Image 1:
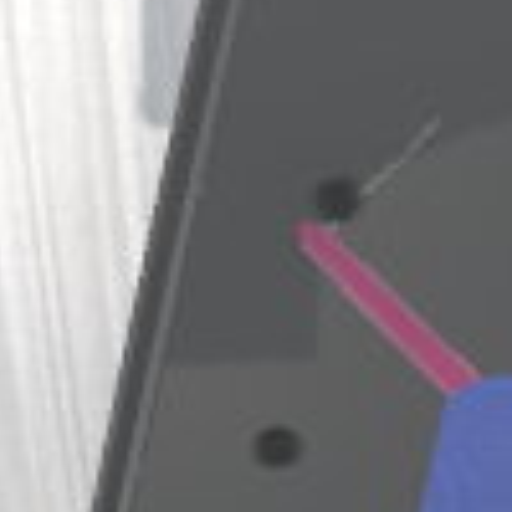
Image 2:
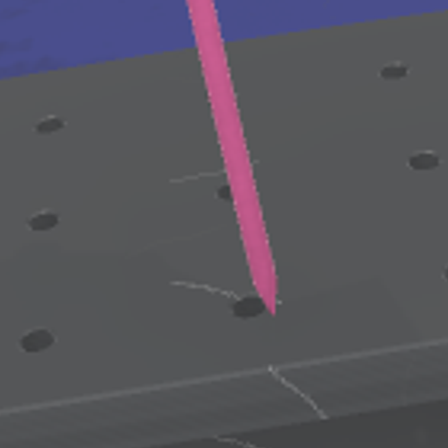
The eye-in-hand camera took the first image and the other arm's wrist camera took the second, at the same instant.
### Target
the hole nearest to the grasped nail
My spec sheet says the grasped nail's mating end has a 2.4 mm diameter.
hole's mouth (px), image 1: (337, 200)
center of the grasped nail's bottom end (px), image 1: (300, 223)
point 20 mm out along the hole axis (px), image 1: (367, 312)
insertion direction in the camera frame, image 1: [-0.17, -0.23, 0.96]
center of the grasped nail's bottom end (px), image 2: (273, 314)
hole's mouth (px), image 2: (248, 304)
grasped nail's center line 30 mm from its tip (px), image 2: (204, 21)
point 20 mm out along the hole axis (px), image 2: (220, 134)
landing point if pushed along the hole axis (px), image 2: (273, 315)
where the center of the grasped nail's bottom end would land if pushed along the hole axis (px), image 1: (300, 222)

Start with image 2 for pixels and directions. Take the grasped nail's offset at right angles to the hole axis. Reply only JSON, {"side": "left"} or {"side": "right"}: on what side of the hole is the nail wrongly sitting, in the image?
{"side": "right"}

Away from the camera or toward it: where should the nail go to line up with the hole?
Away from it

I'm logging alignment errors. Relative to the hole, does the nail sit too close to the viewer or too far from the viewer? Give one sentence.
It sits too close to the viewer.

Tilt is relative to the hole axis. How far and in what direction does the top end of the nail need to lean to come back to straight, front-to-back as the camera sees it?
15° toward the camera

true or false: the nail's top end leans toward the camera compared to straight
false

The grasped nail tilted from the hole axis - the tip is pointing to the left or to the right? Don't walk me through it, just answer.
right

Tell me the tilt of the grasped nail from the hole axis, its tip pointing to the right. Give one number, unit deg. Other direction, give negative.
+4

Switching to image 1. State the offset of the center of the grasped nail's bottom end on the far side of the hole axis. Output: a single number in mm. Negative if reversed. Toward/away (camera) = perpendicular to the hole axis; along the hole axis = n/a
+1.1

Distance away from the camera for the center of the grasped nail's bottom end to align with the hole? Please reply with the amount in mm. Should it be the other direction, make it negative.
-1.1

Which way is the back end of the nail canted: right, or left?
It's canted right.
